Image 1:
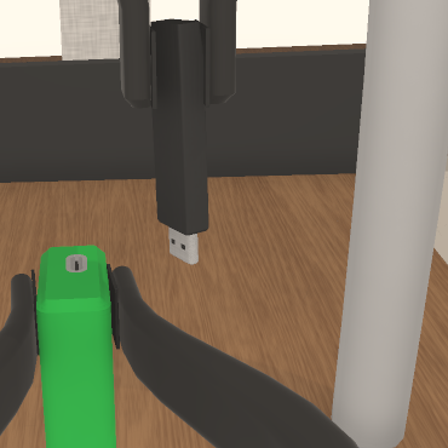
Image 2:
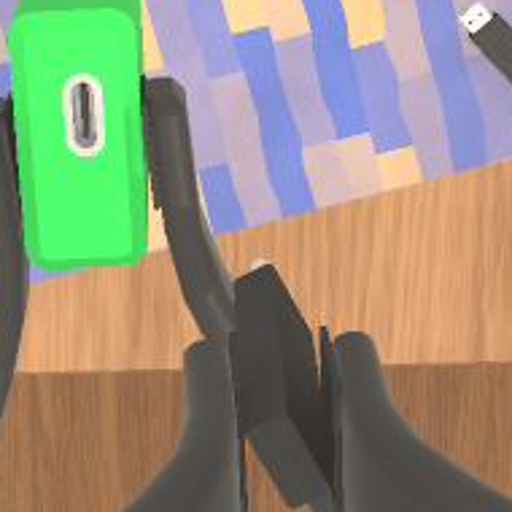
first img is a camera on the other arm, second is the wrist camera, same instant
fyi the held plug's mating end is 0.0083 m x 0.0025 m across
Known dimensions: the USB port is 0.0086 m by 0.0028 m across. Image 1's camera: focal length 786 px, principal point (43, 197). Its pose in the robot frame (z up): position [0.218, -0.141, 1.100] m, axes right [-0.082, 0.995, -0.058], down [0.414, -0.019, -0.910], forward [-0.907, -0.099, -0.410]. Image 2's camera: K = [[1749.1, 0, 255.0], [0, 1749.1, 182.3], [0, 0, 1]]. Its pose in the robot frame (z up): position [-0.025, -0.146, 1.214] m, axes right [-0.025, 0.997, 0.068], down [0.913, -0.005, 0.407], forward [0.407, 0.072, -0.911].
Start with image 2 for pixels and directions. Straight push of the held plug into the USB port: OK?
No. Twist the held plug 26 deg clockwise, as seen from its back end. Move the held plug 22.3 mm left and 20.7 mm towards the camera. Then push it straight in.

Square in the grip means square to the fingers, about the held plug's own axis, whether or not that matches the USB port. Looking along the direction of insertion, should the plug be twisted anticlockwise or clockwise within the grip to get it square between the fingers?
clockwise

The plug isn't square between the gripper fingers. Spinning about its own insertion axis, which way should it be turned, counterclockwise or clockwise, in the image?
clockwise
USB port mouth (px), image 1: (76, 263)
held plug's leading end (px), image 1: (183, 257)
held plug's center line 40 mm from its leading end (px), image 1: (176, 61)
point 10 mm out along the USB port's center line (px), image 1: (74, 223)
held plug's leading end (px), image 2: (271, 286)
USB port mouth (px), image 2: (83, 115)
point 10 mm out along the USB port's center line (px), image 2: (80, 138)
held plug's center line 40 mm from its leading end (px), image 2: (284, 429)
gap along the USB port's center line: 9.0 mm
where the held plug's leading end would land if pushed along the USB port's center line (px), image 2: (266, 261)
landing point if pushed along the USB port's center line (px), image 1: (184, 297)

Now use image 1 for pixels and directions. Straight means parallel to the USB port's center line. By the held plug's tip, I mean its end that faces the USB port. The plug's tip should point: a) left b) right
a

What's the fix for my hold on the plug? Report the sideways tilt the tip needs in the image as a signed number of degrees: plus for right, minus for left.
-2°
